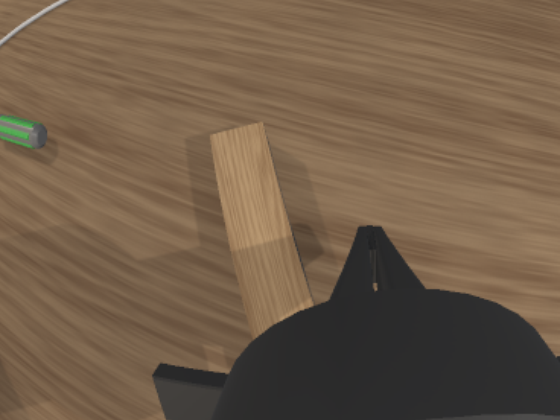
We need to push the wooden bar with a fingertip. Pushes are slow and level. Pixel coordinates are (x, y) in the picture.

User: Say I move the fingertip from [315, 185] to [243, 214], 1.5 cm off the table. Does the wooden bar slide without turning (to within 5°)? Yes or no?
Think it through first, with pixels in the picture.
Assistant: In the picture, it goes mostly left.
The center of mass is at [265, 246].
The push's line passes above the center of mass.
Pushing left, above the center of mass, turns it counterclockwise.
Answer: No
